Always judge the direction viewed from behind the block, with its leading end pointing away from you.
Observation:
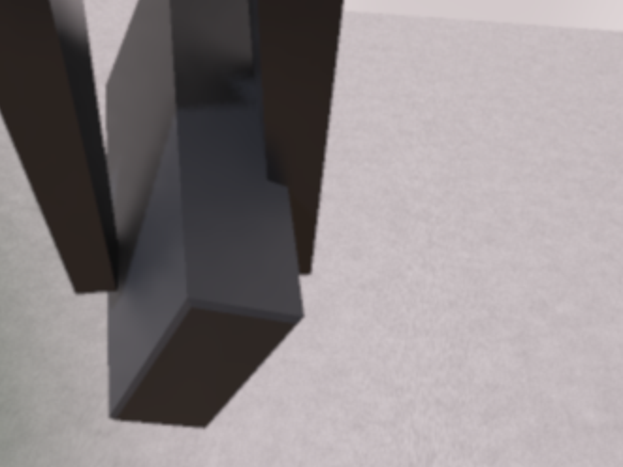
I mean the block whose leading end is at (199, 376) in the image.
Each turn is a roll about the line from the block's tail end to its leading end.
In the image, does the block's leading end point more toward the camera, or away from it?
toward
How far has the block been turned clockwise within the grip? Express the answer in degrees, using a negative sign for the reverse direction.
-26
